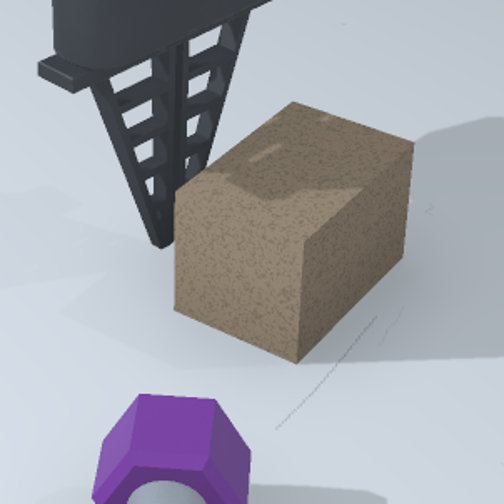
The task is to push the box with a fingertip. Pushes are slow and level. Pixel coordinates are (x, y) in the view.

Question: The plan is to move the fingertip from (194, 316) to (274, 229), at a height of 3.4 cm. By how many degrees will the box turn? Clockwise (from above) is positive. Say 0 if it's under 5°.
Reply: 0
